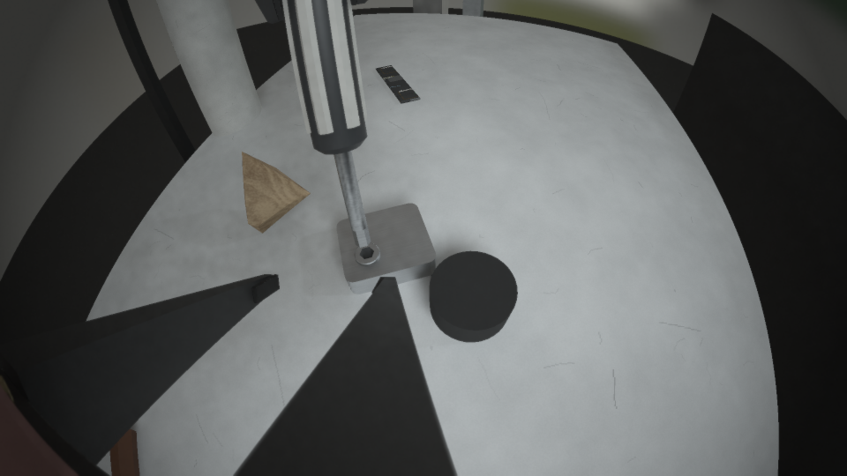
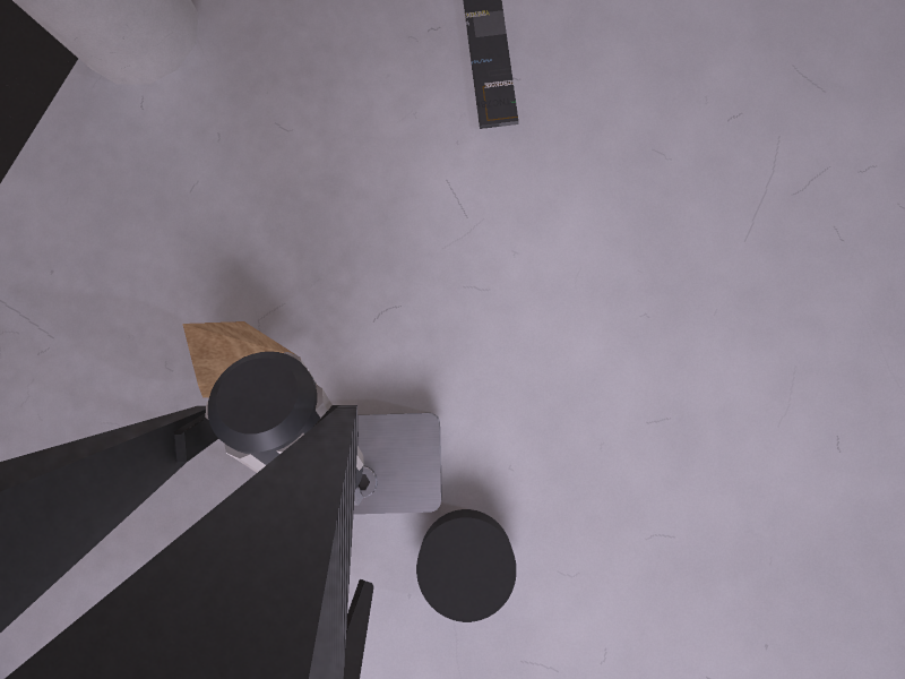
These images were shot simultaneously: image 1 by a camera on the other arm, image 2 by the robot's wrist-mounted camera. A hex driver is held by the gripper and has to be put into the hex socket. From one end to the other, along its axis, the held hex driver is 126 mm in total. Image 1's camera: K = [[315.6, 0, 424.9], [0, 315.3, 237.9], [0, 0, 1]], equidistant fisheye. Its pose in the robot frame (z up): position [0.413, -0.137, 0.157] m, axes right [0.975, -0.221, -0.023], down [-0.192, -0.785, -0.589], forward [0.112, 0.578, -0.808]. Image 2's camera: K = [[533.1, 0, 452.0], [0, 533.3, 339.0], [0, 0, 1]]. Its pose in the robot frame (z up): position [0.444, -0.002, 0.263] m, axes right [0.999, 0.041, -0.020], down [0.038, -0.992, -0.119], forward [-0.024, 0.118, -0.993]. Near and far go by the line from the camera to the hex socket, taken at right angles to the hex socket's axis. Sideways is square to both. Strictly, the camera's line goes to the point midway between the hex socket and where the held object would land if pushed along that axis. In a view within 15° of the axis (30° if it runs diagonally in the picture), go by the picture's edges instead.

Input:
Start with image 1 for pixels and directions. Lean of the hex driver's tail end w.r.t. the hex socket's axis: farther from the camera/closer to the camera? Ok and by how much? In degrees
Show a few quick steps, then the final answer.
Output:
Tip at x=363, y=243
50 mm back along its center line: x=341, y=147
If it were straight, that would be at x=340, y=167
The difference has a component of 24.0 px farther from the camera
At about 1.47 px/mm, that's 24.0 / 1.47 = 16.3 mm
Its tail end leans asin(16.3 / 50) = 19° that way, so its tip points closer to the camera
Final answer: farther, 19°

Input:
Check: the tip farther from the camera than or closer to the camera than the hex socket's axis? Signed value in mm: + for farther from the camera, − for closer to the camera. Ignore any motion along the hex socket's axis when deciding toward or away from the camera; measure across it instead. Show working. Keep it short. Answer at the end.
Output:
Image 1: tip at x=363, y=243, hex socket at x=366, y=252
Image 2: tip at x=354, y=497, hex socket at x=361, y=482
Let g be the gap along the axis, d the offset away from image 1's camera, and s the offset to the right in image 1
s ≈ -0.3 mm
In image 1 it looks 4.9 mm out along the axis: 0.58 g + 0.82 d = 4.9
In image 2 it looks 3.4 mm across the axis (down is positive): -0.85 d + 0.53 s = 3.4
Solving: g = 14.4 mm, d = -4.2 mm
Final answer: -4.2

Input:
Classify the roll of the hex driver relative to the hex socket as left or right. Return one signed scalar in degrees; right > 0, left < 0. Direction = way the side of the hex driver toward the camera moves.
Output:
-2
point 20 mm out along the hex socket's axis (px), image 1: x=359, y=230
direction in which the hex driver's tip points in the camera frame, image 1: [0.09, 0.82, 0.57]
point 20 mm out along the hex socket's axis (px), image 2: x=351, y=489
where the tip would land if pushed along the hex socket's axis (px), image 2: x=361, y=491
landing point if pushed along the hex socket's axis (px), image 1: x=368, y=259

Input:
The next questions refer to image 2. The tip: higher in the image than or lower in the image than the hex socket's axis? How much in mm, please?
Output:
lower, 4.2 mm

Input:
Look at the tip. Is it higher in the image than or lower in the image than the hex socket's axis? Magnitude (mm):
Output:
lower, 4.2 mm
